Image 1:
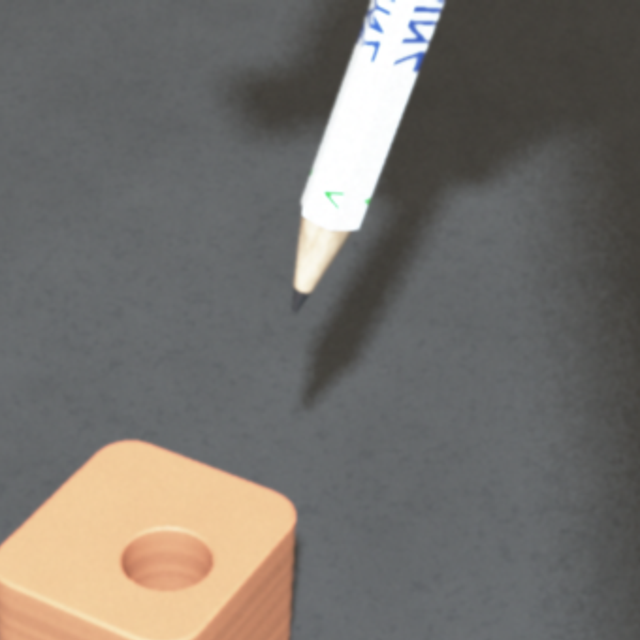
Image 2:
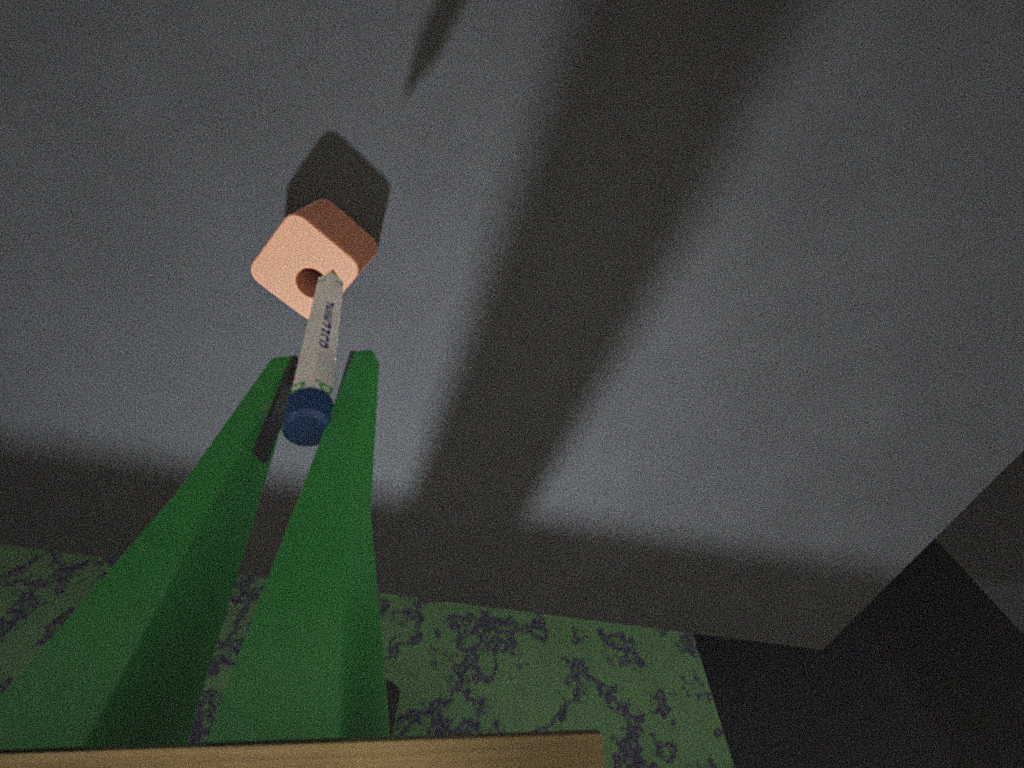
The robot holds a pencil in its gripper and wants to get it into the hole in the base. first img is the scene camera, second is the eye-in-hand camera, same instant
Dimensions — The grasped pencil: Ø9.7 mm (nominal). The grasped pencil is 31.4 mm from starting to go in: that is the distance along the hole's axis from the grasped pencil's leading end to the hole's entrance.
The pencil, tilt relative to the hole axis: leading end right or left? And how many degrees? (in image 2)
16° left
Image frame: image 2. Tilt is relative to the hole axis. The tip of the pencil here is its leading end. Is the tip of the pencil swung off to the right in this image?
No.
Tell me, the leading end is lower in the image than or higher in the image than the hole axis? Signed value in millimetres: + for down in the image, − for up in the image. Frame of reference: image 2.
-16.6
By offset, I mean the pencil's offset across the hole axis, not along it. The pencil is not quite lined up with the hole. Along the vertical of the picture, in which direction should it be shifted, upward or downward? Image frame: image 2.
Downward
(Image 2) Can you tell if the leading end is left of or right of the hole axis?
right
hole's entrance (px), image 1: [166, 558]
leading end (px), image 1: [294, 310]
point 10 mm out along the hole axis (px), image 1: [166, 509]
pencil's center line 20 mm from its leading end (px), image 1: [336, 196]
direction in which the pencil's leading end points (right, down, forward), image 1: [-0.25, 0.76, 0.60]
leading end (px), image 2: [333, 270]
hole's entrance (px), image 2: [311, 283]
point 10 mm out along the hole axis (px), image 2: [303, 291]
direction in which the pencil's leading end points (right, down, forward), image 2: [-0.27, -0.51, 0.82]
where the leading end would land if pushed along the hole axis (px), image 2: [357, 247]
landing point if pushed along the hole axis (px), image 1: [287, 469]
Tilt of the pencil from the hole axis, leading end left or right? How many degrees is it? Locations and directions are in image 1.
16° left
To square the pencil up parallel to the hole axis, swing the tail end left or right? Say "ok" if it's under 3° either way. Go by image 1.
left
